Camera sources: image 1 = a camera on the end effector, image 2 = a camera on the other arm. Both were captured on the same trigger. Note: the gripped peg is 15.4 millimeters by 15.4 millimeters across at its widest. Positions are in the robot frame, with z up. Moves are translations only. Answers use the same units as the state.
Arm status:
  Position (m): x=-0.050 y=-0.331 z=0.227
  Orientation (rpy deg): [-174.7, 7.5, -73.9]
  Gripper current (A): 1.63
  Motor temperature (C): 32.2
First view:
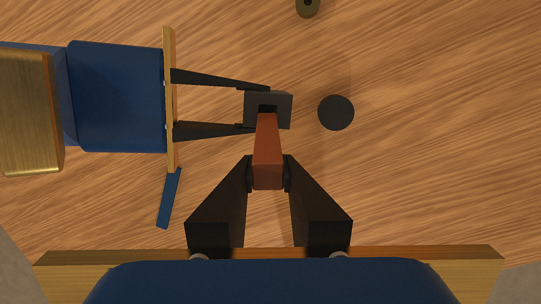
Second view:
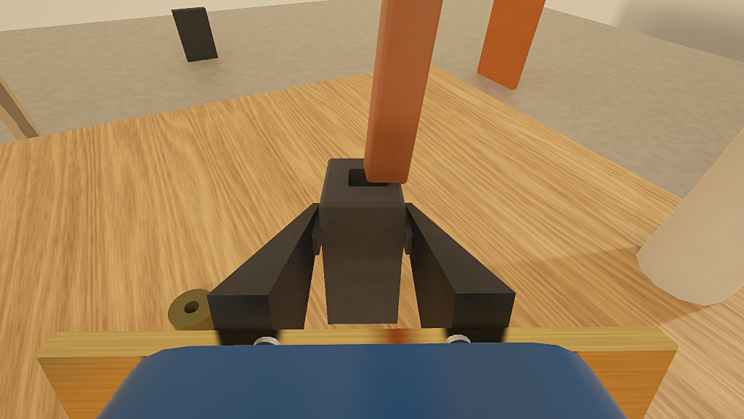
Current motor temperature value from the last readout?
32.2 C
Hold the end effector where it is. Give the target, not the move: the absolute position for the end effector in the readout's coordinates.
x=-0.050 y=-0.331 z=0.227
